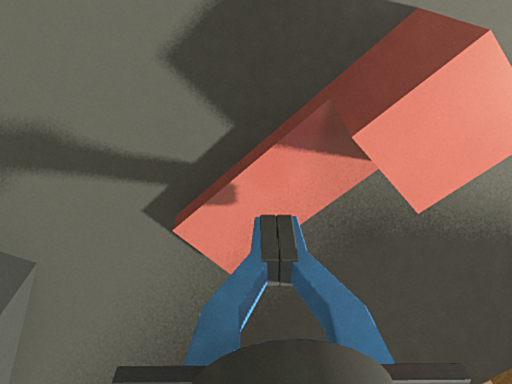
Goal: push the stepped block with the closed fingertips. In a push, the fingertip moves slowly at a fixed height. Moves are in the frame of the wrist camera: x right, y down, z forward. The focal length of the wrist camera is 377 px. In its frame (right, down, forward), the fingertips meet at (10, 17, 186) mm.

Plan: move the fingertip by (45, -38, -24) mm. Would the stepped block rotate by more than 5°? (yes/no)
no
